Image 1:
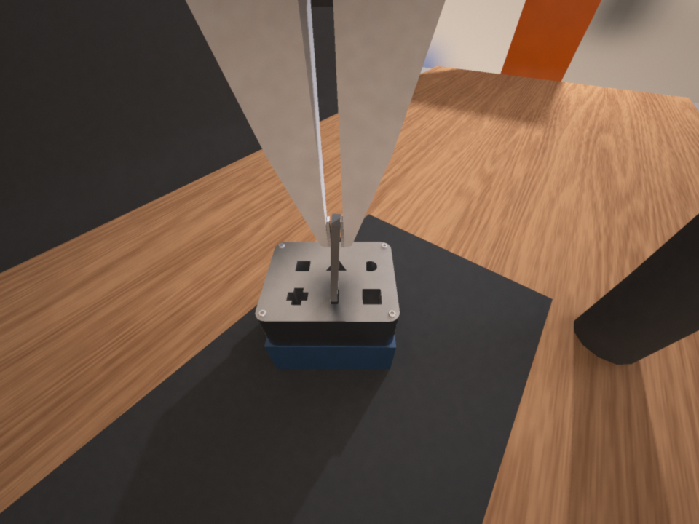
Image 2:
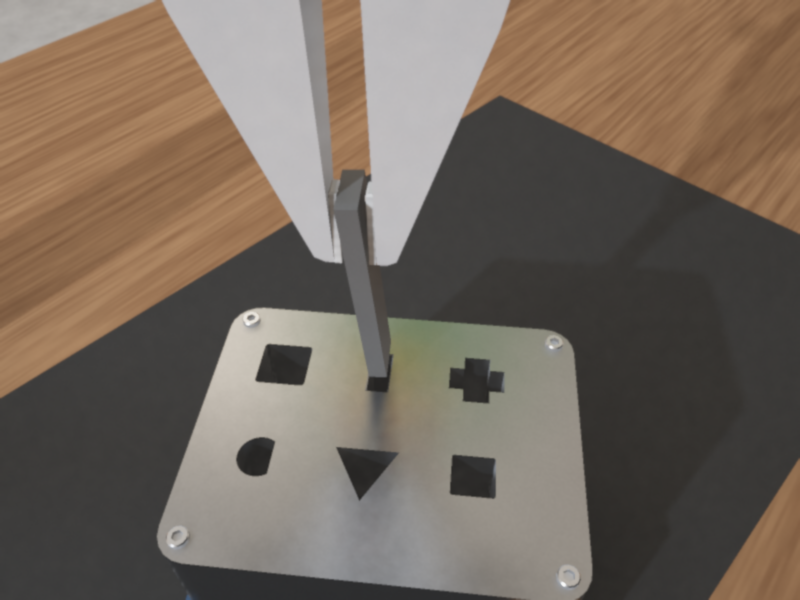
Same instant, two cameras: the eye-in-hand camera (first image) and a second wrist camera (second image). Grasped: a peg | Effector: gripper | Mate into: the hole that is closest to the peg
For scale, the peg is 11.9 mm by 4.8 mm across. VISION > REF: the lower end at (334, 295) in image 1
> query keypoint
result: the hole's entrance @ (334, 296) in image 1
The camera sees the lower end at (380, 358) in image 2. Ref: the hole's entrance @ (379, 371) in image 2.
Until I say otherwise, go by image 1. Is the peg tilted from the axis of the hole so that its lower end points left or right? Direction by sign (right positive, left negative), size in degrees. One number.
-4
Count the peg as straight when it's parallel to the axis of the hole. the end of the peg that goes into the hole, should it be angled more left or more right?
right
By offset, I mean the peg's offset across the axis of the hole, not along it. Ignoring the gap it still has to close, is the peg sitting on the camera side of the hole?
Yes
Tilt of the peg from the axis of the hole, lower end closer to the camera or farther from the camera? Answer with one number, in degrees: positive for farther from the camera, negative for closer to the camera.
-5
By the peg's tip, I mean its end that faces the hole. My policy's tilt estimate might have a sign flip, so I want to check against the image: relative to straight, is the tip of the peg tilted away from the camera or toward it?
The tip is tilted toward the camera.
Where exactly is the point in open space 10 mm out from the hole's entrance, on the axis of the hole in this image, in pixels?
(333, 288)
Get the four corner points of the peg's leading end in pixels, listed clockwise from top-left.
(331, 288), (337, 288), (337, 301), (330, 301)
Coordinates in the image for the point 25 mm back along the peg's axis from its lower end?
(334, 269)
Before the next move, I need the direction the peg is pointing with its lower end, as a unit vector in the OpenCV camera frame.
[-0.07, 0.75, 0.66]
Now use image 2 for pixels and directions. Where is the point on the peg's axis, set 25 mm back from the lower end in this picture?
(370, 302)
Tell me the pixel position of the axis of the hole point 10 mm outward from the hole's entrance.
(378, 349)
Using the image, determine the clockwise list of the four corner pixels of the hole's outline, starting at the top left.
(372, 353), (392, 354), (387, 391), (366, 389)
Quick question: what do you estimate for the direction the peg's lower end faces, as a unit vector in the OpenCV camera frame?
[0.07, 0.61, 0.79]
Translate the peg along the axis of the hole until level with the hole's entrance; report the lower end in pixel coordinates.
(380, 367)
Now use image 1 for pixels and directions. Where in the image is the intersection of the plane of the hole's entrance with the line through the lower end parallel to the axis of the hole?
(334, 298)
